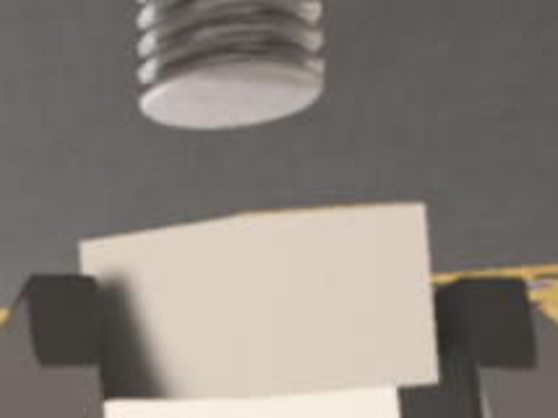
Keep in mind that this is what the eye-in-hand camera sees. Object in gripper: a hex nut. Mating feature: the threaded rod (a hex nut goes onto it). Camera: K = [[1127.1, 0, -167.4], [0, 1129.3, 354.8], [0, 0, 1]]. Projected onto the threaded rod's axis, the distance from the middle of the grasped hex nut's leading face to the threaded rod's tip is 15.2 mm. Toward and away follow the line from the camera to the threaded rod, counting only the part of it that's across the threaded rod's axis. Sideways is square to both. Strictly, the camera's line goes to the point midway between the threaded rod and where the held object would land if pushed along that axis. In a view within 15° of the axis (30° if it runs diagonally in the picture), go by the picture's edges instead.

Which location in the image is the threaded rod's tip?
(230, 102)
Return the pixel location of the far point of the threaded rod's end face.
(231, 126)
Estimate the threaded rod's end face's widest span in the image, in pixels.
172 px
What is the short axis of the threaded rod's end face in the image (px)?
51 px
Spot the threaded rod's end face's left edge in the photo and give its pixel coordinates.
(146, 111)
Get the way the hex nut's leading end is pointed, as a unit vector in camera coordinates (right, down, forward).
[-0.08, -1.00, 0.00]
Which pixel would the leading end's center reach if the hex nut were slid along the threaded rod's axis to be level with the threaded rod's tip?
(242, 89)
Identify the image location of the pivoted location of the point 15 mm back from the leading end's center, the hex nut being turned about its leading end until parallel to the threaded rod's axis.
(252, 368)
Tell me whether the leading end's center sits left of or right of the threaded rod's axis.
right
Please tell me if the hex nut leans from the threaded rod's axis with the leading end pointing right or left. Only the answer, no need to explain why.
left
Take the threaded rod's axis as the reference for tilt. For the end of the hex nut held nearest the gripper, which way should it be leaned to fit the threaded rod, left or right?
left
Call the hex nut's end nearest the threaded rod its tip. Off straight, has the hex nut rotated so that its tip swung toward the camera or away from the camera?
Toward the camera
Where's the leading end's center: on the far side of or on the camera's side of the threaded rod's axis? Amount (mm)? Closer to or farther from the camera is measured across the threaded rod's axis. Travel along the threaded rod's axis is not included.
camera's side, 4.1 mm
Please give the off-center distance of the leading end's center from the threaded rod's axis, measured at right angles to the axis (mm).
4.3 mm
